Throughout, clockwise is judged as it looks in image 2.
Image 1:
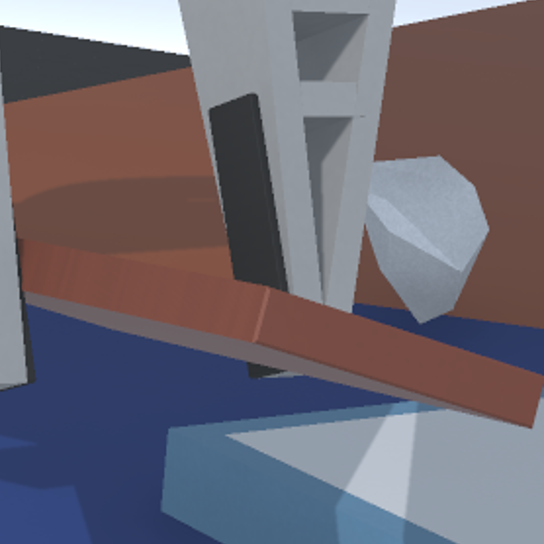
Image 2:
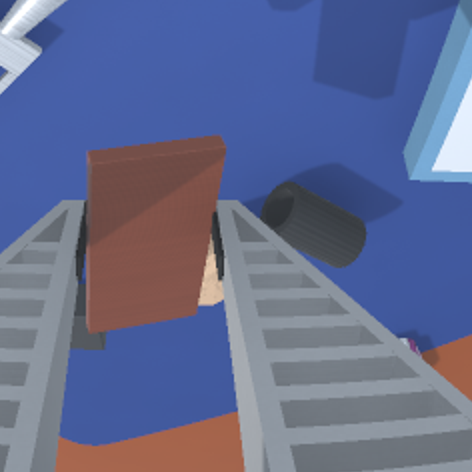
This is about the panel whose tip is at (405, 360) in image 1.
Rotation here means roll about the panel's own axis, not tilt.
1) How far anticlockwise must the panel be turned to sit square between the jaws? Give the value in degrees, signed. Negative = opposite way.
-15.2
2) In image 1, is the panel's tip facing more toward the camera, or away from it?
Toward
